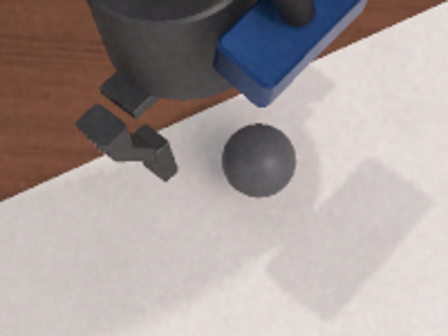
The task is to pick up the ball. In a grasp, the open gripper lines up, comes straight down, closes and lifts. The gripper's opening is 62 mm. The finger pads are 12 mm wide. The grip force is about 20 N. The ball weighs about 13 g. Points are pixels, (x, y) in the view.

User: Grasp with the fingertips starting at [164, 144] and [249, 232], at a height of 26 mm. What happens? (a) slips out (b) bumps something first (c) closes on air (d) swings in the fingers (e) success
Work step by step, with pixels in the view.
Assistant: Way in: clear.
Between the pads: nothing. They close 8 mm to the side of it.
Answer: c
